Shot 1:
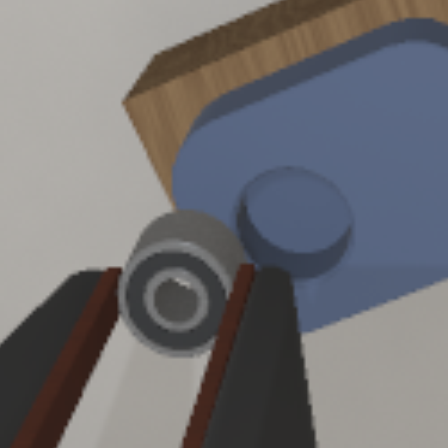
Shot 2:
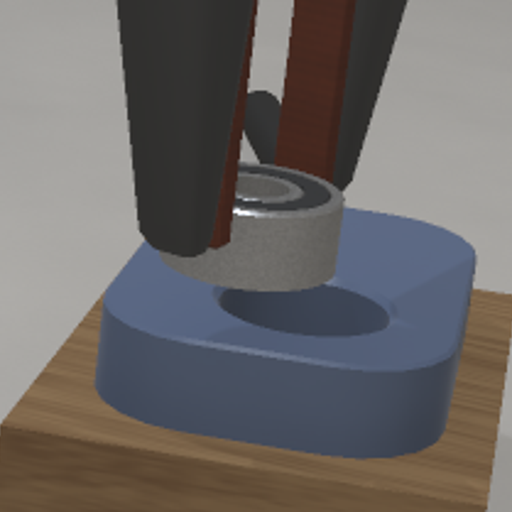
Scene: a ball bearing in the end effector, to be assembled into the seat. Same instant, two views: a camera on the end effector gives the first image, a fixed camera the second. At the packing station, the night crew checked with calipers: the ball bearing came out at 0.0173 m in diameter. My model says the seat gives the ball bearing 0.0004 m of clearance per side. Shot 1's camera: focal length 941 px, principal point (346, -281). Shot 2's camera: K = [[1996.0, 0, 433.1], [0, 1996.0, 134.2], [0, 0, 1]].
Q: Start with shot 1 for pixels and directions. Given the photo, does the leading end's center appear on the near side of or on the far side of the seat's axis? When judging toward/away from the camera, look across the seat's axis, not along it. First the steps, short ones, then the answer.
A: Shot 1: leading end at (190, 265), seat at (292, 228)
Shot 2: leading end at (247, 260), seat at (305, 302)
Let g be the gap along the axis, d the offset away from shot 1's camera, and s the offset to the right in shot 1
s ≈ -13.1 mm
In shot 1 it looks 8.5 mm out along the axis: 0.55 g + 0.83 d + 0.06 s = 8.5
In shot 2 it looks 3.3 mm out along the axis: 0.94 g - 0.25 d + 0.22 s = 3.3
Solving: g = 8.1 mm, d = 5.8 mm
Answer: far side

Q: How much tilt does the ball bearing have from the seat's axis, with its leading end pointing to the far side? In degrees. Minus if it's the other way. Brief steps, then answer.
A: If it were straight, the ball bearing would be seen about 37° from end-on
It's seen about 37° from end-on
Its tail end leans 37 - 37 = 0°
Answer: 0

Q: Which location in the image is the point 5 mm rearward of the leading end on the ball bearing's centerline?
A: (181, 288)

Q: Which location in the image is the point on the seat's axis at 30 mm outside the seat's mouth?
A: (256, 375)

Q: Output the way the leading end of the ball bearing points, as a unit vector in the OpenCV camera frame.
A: [0.10, -0.08, 0.99]

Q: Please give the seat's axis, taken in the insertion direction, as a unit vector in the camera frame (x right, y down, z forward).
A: [0.10, -0.08, 0.99]

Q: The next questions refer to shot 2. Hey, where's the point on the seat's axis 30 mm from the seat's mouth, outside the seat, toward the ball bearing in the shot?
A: (341, 25)

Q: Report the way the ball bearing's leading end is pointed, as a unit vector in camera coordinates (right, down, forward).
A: [-0.14, 0.96, 0.25]

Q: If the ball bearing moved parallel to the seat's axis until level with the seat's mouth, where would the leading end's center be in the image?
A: (238, 338)

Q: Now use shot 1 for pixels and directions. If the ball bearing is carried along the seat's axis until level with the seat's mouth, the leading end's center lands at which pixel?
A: (203, 232)
